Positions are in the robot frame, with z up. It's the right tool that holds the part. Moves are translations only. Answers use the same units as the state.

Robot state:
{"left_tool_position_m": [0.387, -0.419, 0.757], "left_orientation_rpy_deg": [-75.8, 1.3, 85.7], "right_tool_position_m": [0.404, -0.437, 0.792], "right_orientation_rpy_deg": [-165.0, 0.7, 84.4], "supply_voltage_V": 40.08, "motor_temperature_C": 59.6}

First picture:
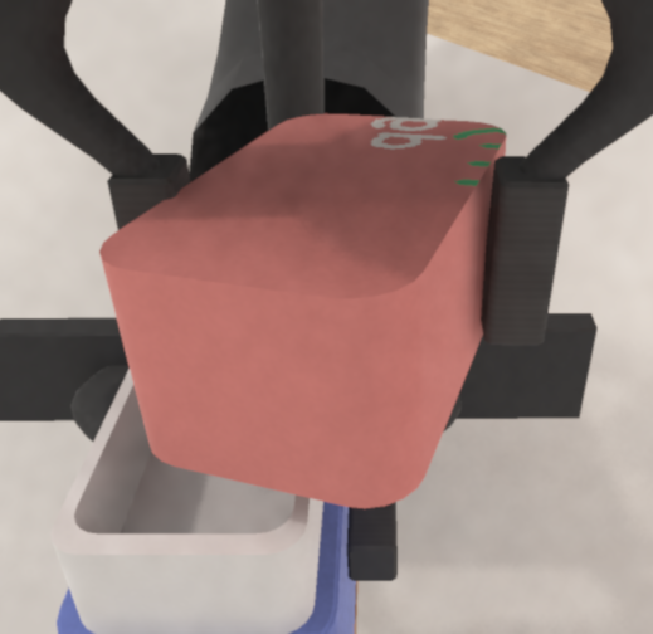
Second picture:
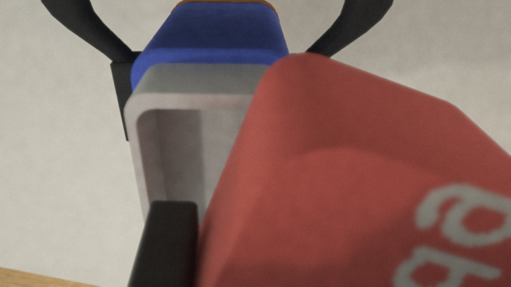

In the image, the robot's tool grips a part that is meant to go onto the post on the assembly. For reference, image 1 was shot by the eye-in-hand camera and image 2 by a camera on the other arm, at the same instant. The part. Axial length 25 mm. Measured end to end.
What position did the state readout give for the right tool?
[0.404, -0.437, 0.792]
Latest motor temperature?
59.6 C
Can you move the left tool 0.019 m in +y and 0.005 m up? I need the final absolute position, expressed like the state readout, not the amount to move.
[0.387, -0.400, 0.762]
